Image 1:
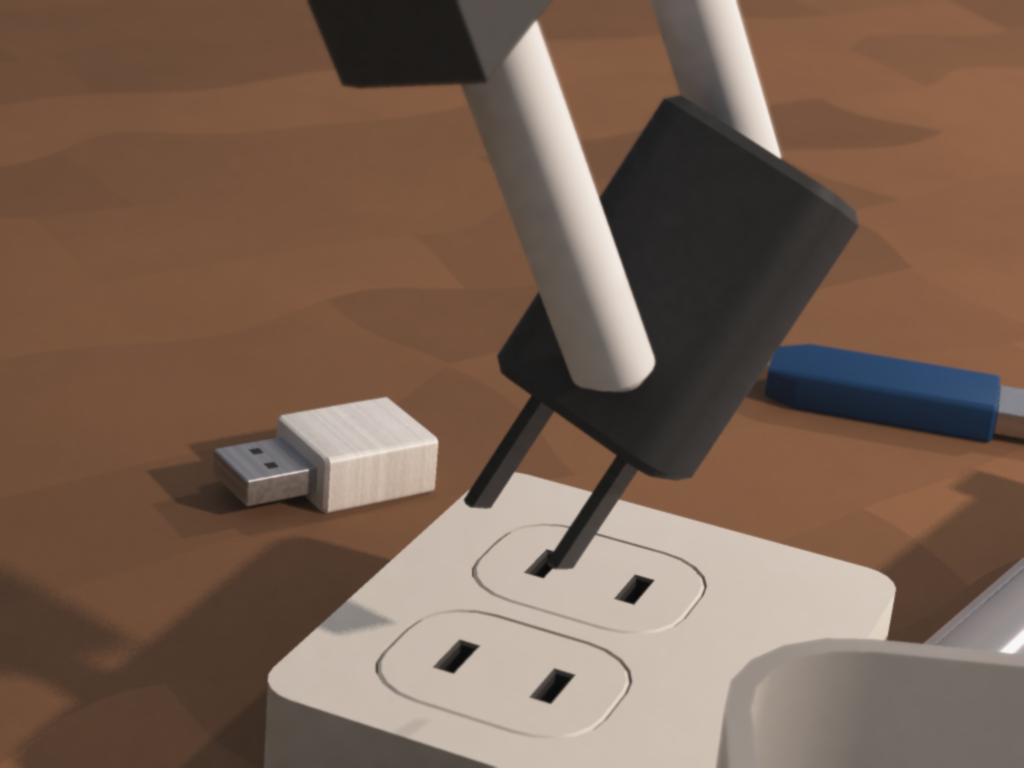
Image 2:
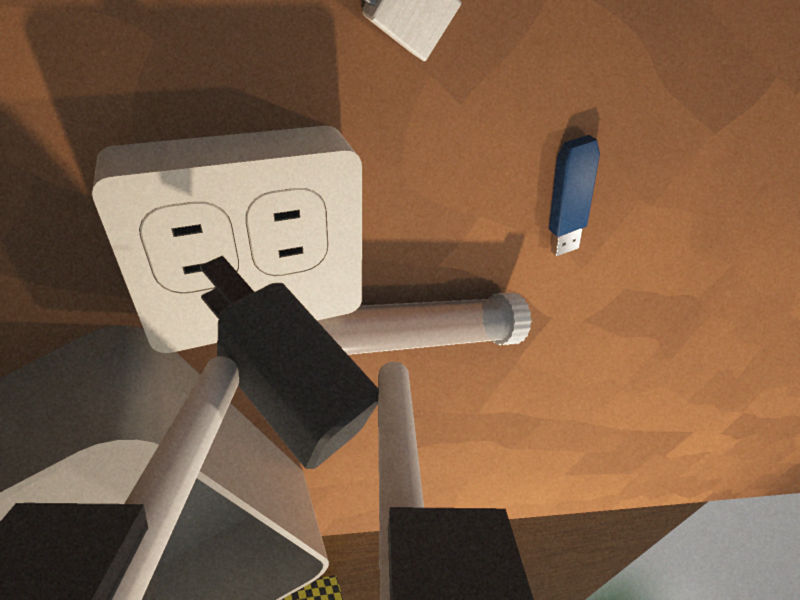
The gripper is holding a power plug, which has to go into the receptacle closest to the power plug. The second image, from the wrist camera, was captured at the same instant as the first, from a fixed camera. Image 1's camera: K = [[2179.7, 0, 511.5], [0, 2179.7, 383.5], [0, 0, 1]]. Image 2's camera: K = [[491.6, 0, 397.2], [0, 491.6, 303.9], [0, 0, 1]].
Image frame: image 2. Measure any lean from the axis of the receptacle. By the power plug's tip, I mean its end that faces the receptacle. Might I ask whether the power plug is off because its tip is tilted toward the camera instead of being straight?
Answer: Yes
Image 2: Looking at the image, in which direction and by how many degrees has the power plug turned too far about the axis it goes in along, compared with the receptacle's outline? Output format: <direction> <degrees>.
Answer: clockwise 4
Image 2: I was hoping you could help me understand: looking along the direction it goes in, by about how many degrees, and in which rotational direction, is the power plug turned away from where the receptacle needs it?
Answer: 4° clockwise
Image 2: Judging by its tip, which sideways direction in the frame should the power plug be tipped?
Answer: Right
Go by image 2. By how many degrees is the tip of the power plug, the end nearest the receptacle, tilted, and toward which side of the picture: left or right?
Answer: 25° to the left
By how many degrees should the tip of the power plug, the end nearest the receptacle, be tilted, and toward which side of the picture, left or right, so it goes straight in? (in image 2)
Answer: 25° to the right
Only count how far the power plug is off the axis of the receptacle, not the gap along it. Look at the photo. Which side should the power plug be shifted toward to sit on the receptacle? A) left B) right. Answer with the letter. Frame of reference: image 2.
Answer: A
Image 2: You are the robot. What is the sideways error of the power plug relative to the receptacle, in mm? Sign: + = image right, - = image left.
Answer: +3.5 mm
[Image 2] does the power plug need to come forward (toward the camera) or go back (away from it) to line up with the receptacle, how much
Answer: back, 1.7 mm
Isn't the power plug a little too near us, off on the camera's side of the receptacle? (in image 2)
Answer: Yes
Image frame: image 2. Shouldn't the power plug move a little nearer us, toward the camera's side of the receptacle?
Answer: No
